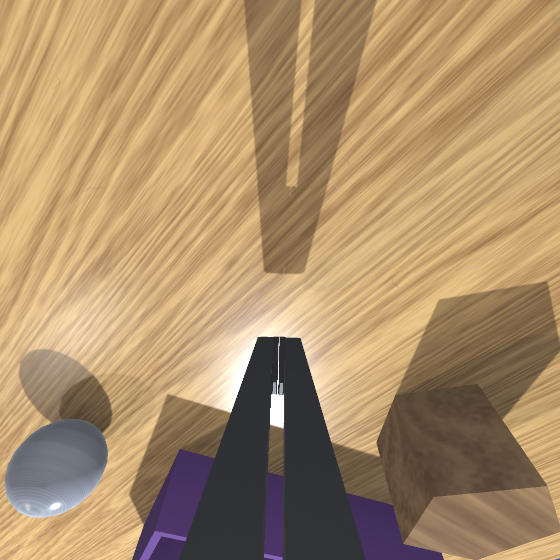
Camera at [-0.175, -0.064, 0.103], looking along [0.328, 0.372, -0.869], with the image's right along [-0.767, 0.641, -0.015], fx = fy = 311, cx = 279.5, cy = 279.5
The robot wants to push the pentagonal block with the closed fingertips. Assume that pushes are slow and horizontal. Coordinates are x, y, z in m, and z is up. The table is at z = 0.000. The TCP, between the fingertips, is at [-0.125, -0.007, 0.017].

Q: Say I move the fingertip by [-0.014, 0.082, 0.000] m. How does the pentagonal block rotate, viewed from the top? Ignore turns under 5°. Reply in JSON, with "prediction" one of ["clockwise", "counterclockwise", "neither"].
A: {"prediction": "neither"}

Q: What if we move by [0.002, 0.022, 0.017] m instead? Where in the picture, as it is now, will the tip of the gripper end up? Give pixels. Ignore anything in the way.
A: [315, 417]

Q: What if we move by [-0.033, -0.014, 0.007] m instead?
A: [334, 274]

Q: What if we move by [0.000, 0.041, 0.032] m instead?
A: [360, 487]

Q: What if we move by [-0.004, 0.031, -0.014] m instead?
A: [333, 358]

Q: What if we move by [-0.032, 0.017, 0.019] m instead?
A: [399, 366]

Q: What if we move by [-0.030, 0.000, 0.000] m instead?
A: [348, 298]
